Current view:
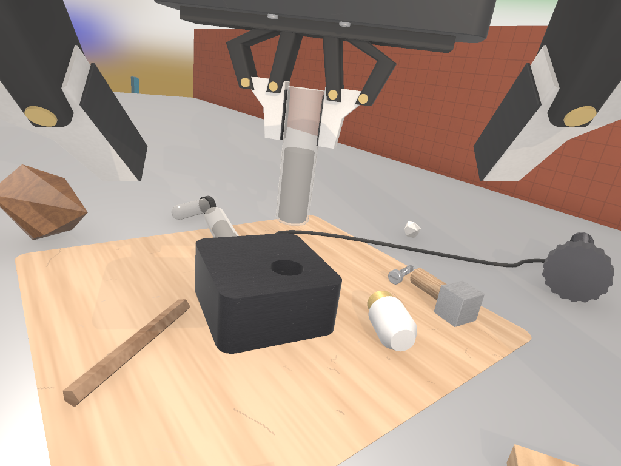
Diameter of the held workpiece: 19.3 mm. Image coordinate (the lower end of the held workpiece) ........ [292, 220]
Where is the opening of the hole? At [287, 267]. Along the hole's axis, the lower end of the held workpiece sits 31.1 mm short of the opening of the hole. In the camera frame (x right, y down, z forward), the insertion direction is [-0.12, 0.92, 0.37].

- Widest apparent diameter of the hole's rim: 34 px
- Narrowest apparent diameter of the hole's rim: 15 px
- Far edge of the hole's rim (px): [287, 260]
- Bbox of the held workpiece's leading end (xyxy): [277, 215, 306, 225]
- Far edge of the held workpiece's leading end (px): [292, 215]
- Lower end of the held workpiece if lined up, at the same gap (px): [292, 219]
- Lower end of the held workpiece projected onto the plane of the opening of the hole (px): [286, 268]
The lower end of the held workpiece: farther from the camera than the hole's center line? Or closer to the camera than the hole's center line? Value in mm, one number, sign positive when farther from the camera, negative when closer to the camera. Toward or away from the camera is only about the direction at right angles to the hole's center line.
-0.7
